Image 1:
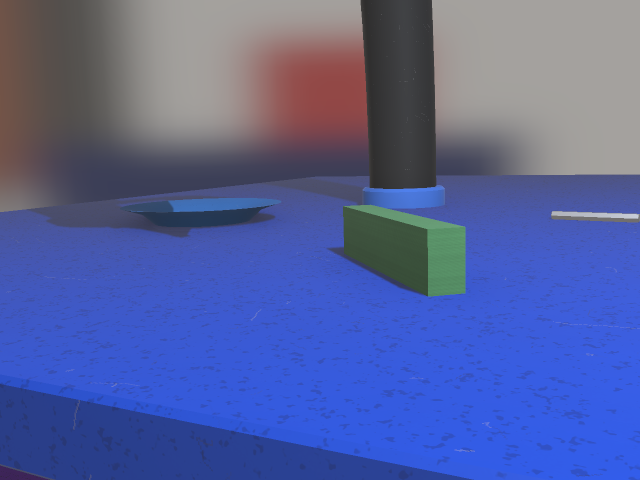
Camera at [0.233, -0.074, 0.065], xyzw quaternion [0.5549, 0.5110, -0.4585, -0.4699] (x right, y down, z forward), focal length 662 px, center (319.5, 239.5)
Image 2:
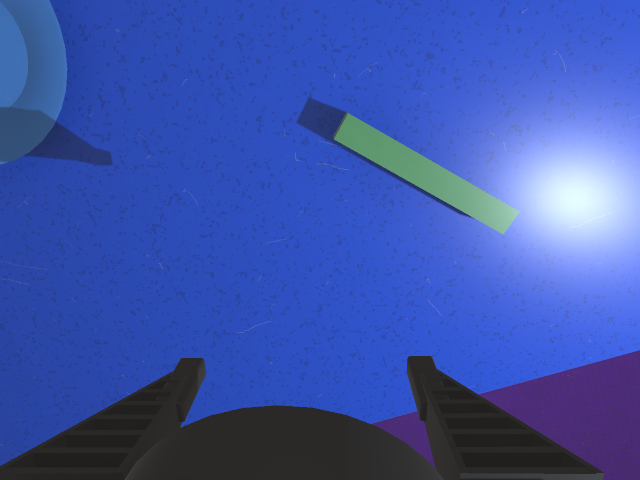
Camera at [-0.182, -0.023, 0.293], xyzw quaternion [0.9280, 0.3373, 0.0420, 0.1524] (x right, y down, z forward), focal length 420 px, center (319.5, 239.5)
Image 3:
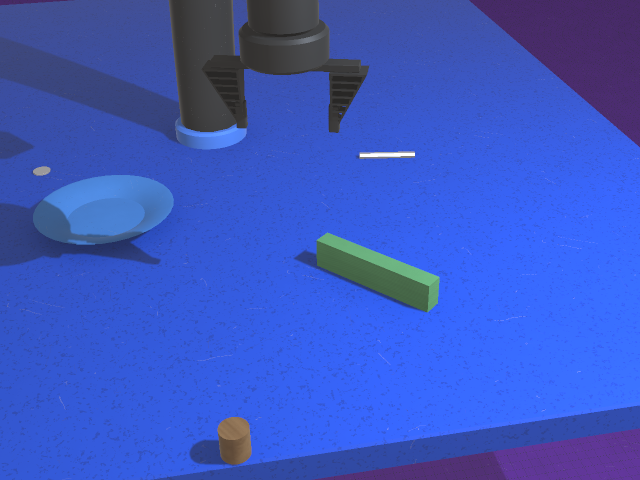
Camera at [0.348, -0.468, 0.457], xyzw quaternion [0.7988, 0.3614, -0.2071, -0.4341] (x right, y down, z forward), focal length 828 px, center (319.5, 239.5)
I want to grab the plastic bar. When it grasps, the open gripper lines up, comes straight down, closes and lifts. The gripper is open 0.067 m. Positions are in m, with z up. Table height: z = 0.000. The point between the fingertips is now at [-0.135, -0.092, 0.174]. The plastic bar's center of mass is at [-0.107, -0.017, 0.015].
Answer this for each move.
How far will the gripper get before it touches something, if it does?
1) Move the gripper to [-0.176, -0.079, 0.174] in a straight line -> All the way
